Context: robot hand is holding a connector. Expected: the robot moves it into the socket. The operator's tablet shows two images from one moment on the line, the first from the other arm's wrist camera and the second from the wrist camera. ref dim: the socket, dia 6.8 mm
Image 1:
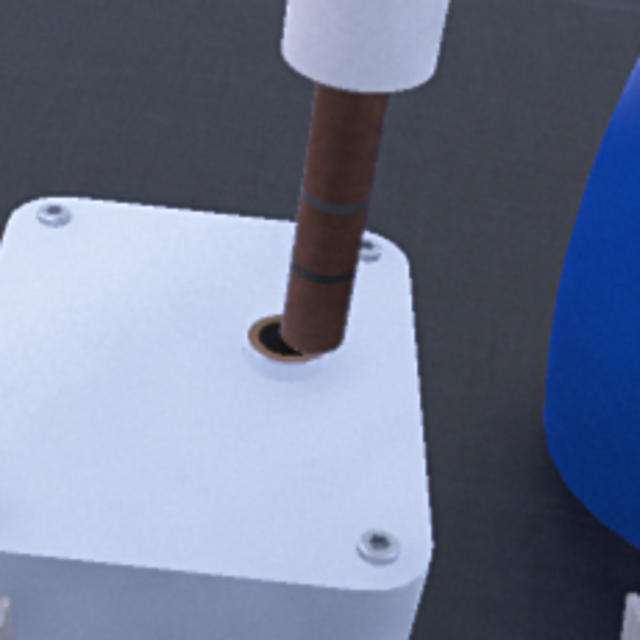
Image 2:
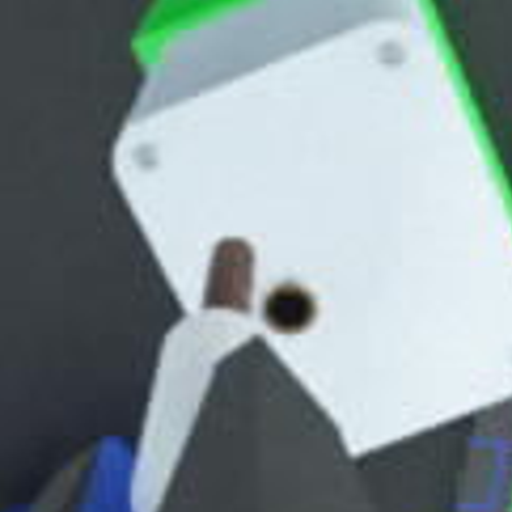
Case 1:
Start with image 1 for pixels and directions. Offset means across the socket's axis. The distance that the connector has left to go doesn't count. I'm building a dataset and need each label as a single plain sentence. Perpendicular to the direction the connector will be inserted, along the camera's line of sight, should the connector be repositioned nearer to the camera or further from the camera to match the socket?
It should be repositioned further from the camera.
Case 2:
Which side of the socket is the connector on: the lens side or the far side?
the lens side
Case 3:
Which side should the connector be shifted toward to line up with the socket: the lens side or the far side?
the far side
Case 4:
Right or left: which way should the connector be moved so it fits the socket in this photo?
left
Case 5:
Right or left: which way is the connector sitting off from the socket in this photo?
right
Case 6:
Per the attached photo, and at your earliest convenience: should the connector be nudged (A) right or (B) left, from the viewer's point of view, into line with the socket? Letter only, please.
B
